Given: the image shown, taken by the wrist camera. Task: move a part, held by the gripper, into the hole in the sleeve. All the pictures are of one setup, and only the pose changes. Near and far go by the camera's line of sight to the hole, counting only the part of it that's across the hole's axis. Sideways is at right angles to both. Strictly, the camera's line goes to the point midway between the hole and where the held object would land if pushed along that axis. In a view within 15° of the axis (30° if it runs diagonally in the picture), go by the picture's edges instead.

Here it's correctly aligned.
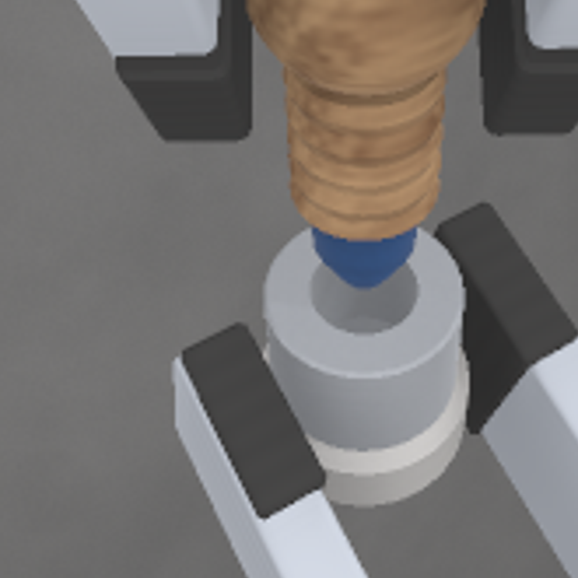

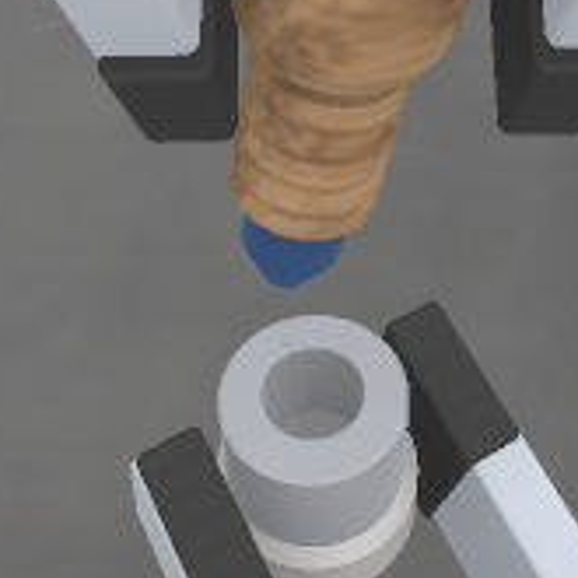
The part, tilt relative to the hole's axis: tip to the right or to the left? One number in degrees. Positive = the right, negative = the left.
-10
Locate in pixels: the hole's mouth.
(313,392)
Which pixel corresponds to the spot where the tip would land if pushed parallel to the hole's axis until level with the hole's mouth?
(292,362)

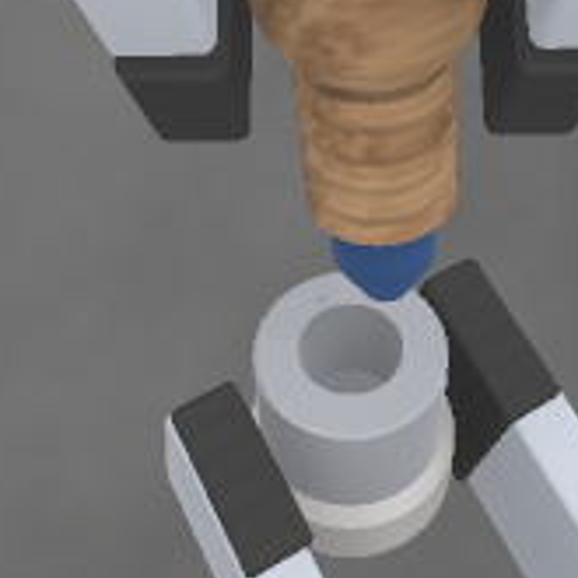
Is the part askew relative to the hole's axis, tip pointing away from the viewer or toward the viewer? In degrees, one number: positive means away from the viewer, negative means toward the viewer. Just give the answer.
-3
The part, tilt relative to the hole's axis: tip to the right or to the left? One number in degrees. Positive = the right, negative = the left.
+3
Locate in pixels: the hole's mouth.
(350,347)
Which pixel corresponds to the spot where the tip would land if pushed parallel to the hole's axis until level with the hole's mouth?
(384,344)

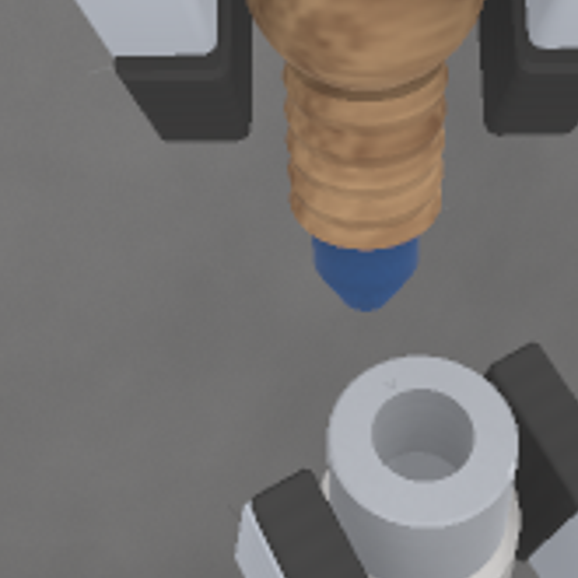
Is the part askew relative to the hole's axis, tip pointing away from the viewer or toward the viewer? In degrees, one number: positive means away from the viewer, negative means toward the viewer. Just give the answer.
-3
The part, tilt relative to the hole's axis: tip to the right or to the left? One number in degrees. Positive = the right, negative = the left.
0
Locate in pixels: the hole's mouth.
(422,433)
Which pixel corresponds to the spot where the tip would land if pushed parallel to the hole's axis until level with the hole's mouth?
(365,409)

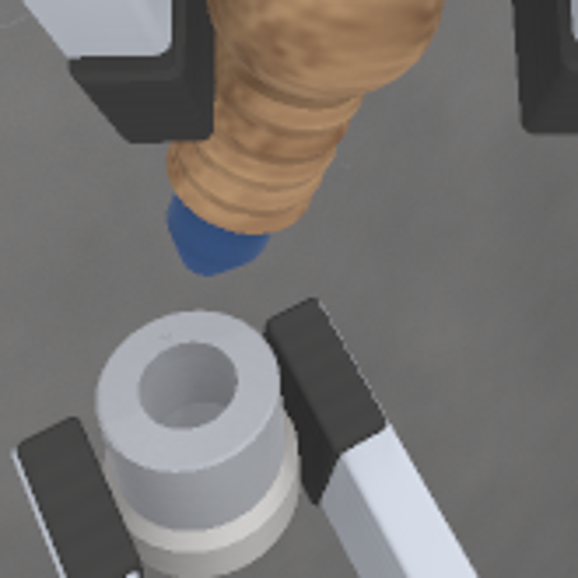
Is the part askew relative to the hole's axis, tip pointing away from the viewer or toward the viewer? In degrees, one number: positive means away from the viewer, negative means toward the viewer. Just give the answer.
+6
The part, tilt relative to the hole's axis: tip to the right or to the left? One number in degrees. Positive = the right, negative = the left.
-20
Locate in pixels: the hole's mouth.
(188,384)
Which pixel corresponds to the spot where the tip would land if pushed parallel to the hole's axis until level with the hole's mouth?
(223,382)

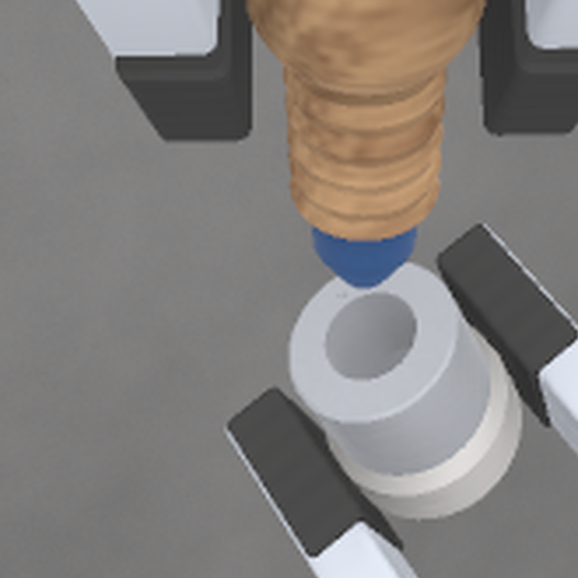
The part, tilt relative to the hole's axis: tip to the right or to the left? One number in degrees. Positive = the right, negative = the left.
-19
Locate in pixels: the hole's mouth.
(370,335)
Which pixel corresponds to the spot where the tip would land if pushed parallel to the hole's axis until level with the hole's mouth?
(415,350)

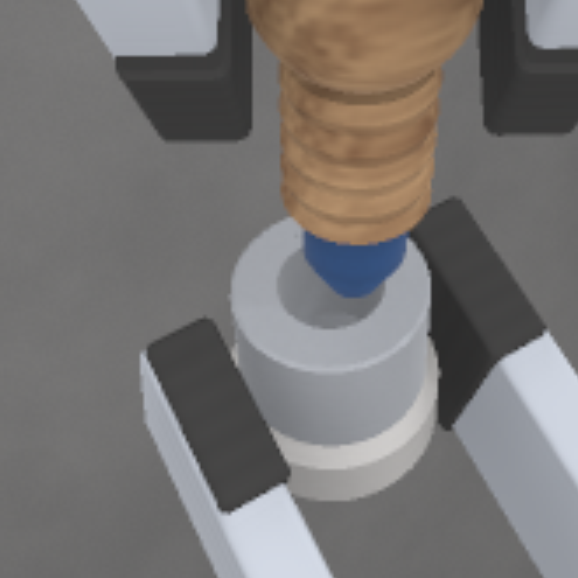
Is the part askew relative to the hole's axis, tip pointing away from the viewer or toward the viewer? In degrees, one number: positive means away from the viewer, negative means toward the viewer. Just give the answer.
-2
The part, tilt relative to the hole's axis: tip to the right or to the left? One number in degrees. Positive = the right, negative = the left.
-1
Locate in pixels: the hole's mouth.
(330,283)
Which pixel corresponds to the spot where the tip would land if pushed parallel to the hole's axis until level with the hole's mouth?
(353,295)
